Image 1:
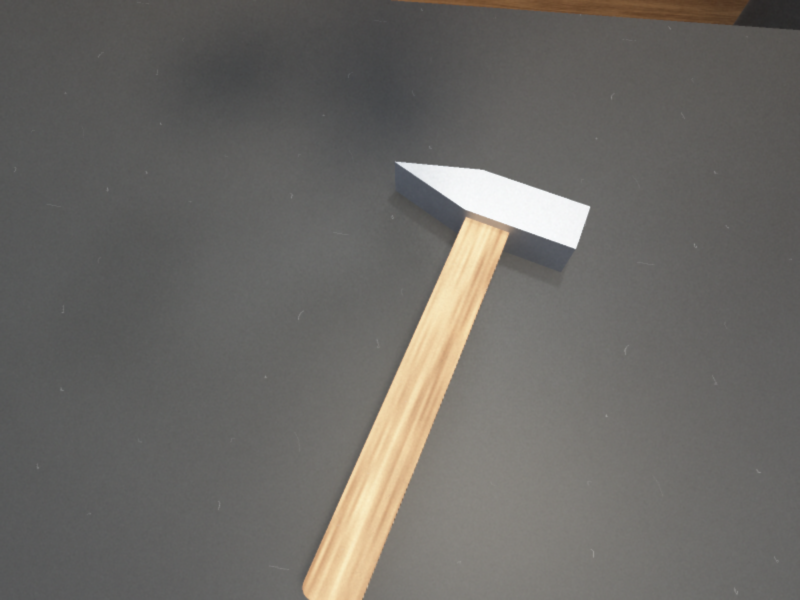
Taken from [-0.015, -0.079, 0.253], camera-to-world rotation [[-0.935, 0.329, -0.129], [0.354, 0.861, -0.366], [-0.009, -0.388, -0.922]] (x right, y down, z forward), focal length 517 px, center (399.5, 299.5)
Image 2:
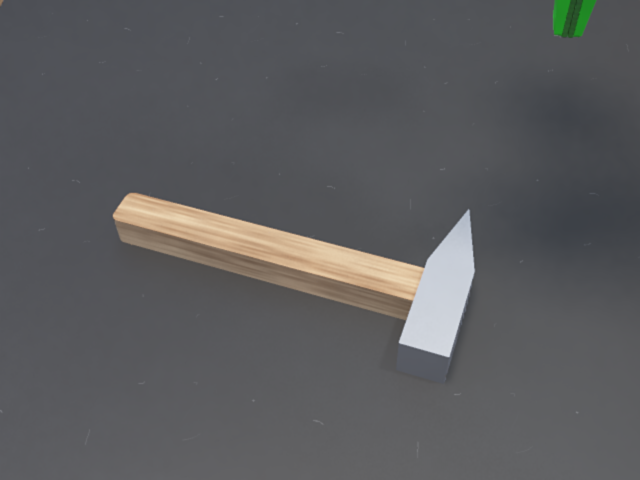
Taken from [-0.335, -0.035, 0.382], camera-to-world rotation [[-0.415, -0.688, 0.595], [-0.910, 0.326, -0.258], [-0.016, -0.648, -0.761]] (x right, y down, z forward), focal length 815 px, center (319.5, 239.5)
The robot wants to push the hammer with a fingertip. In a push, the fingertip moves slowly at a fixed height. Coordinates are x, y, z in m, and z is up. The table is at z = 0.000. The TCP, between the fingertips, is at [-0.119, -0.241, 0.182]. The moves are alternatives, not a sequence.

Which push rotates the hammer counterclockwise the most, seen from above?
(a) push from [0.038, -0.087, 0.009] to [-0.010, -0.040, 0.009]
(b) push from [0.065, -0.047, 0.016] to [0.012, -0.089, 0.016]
(a)

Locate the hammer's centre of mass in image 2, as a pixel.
[421, 297]

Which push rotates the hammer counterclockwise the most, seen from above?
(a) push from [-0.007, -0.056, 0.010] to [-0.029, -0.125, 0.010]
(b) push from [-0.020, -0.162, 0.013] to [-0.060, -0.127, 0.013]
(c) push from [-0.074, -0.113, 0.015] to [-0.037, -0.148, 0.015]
(b)
